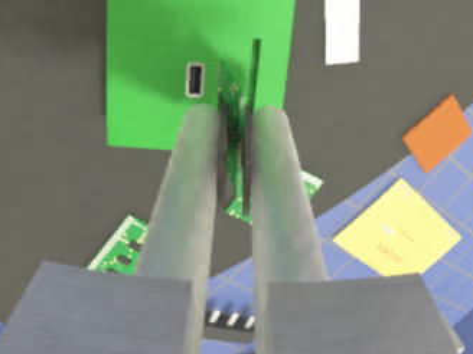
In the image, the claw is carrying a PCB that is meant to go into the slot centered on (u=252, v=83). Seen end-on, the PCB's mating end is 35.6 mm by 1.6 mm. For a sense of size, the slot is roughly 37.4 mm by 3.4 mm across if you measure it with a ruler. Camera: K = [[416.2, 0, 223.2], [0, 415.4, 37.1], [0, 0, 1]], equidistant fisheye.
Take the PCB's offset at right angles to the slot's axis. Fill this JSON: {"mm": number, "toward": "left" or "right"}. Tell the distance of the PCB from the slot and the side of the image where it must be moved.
{"mm": 15, "toward": "right"}
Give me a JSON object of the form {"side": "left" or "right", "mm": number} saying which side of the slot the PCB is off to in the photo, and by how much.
{"side": "left", "mm": 15}
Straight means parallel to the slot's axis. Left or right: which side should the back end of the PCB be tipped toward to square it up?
Left
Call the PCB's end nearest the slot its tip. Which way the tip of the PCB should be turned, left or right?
It should be turned to the right.
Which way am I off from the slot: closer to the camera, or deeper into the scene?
Deeper into the scene.
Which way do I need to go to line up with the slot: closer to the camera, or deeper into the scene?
Closer to the camera.
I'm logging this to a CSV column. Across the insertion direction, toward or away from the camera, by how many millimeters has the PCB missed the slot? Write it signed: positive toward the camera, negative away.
-1
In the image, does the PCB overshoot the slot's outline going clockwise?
No.
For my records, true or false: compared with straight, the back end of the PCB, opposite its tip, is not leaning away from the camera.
False
